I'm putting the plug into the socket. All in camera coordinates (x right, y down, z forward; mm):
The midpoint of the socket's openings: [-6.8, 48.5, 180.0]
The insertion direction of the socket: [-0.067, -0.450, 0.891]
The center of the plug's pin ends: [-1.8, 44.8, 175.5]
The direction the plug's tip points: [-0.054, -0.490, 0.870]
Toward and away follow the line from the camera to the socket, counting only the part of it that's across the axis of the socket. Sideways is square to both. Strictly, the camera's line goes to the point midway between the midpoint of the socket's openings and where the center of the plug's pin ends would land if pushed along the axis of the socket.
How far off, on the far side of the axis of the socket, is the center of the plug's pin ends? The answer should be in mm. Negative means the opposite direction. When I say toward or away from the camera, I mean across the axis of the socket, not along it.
-5.2

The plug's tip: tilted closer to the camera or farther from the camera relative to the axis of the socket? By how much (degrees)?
3° closer

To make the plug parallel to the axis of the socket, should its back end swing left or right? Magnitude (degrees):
1° right

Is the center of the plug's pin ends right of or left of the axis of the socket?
right
